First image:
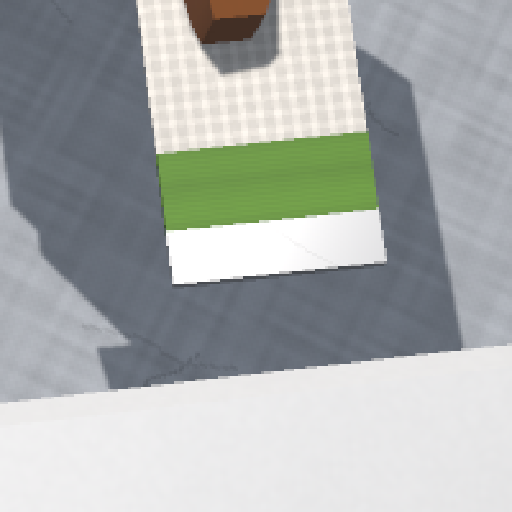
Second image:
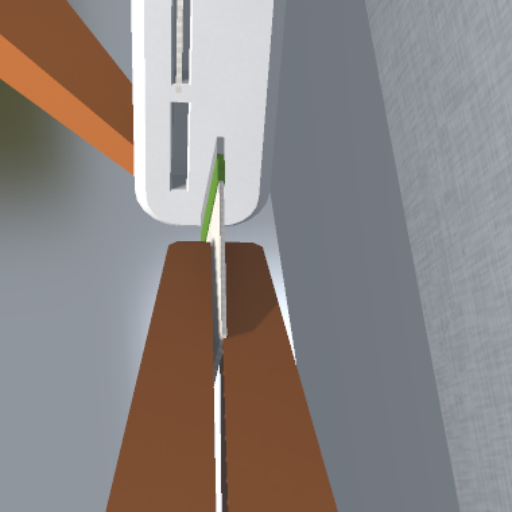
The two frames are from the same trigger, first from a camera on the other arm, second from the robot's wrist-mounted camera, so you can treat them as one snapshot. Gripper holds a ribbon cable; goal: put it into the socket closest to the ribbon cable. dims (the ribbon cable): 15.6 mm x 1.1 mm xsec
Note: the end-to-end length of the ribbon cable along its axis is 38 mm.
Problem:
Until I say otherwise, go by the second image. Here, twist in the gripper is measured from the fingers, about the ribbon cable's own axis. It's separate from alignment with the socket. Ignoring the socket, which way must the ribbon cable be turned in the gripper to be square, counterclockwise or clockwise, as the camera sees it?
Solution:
It must be turned counterclockwise in the gripper.
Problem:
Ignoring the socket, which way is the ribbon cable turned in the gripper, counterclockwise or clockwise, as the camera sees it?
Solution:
It's turned clockwise in the gripper.
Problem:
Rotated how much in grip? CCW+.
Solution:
-7°
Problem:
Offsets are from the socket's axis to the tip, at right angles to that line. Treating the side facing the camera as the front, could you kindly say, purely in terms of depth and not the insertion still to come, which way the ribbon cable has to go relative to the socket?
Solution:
Toward the back
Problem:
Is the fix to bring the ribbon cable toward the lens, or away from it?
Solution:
Away from the lens, 2 mm.
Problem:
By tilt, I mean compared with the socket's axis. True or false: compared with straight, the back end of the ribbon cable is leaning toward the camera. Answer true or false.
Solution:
false
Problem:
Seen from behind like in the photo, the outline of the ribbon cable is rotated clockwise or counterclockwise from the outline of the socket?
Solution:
clockwise
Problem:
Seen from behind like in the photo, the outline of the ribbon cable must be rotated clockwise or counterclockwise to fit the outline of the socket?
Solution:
counterclockwise
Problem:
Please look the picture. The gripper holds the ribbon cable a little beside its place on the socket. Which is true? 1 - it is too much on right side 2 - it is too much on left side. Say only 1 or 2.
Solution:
1
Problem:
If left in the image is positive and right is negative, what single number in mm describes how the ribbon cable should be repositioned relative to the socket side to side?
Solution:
+5 mm
